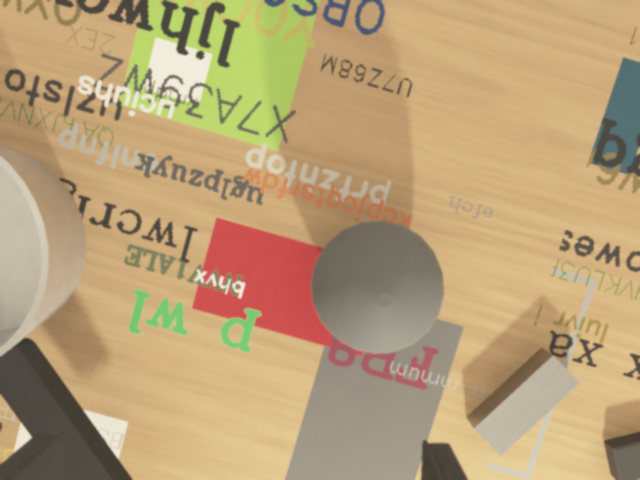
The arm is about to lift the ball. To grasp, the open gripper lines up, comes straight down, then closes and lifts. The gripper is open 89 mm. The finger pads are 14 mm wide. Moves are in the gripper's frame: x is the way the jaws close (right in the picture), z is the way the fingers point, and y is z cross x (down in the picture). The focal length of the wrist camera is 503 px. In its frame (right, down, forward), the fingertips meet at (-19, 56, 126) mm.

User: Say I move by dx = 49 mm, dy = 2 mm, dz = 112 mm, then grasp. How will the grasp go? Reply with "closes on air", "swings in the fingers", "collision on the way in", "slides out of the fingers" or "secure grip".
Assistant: closes on air

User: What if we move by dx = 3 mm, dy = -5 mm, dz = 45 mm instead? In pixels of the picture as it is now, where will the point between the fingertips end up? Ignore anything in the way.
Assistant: (271, 378)

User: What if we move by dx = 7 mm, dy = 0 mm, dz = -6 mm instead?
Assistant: (269, 478)

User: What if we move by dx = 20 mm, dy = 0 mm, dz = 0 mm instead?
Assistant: (322, 465)

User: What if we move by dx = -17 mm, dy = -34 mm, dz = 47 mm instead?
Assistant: (214, 290)

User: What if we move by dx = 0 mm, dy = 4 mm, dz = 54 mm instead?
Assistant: (265, 394)

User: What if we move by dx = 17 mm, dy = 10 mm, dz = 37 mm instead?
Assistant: (310, 434)

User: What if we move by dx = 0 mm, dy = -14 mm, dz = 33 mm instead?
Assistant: (259, 364)
